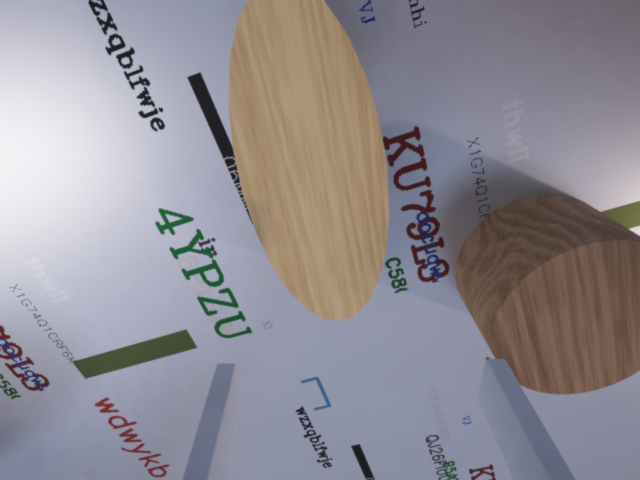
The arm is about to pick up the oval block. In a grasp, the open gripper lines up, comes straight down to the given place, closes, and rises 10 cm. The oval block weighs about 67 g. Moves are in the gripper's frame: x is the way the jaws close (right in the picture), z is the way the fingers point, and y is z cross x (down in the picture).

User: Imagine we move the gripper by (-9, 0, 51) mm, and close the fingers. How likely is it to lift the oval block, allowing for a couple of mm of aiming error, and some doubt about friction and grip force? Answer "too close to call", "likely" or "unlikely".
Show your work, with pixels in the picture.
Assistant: Open fingertips: (238, 277) and (406, 274)
Their height above the table: 19 mm
Way in: clear.
The fingers overlap it by 12 mm from their tips.
Width at the pads: 32 mm
Once gripped, the pads press on it about 20° from head-on.
Weight: about 67 g
Center of mass: (314, 166), 40 mm horizontally from the middle of where it's gripped
The pads can hold that.
Answer: likely

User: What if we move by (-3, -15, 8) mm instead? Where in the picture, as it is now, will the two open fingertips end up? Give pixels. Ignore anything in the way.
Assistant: (227, 316) and (466, 312)

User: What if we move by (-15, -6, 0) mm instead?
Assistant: (177, 365) and (425, 360)

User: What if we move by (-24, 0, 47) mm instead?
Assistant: (192, 285) and (365, 282)
